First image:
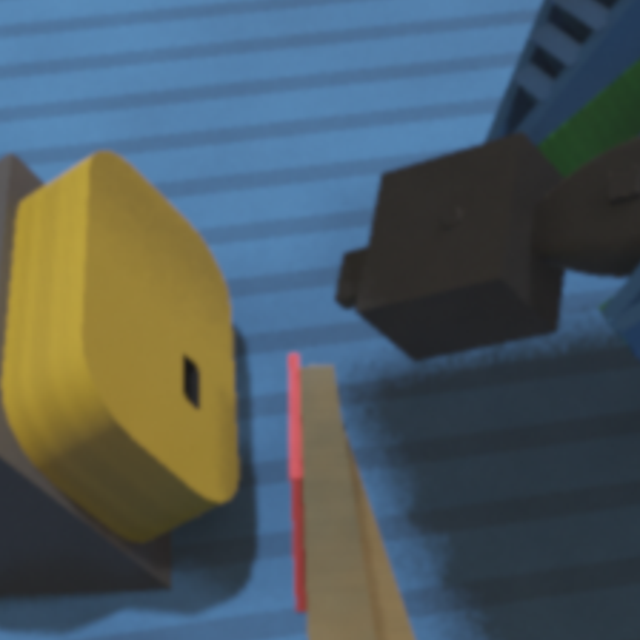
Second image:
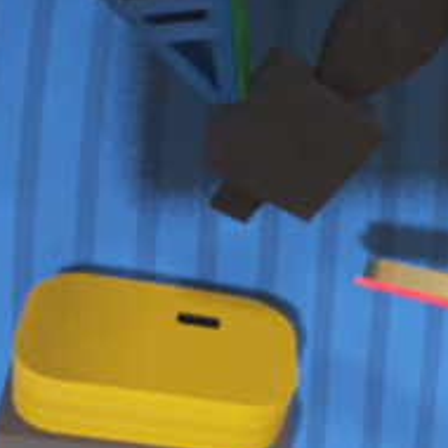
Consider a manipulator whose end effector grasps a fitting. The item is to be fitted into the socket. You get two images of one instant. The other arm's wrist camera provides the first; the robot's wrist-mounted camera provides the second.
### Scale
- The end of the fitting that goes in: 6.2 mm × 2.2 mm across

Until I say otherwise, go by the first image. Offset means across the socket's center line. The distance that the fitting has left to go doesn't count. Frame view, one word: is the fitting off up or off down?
up
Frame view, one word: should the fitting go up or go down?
down
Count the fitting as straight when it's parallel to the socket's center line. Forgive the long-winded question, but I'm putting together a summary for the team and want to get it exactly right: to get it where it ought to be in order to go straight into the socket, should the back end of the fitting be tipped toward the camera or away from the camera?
Away
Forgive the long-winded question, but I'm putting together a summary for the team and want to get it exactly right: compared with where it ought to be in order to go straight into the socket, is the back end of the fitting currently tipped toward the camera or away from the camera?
Toward
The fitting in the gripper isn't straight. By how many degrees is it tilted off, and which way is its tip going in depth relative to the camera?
18°, tip away from the camera
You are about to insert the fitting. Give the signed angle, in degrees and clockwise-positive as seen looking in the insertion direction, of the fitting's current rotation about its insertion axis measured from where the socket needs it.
-7°
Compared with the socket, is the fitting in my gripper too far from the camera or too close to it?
It's too close to the camera.
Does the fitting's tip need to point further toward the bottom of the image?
Yes
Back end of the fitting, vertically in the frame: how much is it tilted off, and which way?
12°, down
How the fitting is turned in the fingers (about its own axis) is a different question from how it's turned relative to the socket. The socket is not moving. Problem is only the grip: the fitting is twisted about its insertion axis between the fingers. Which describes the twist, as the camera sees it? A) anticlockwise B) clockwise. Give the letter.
A
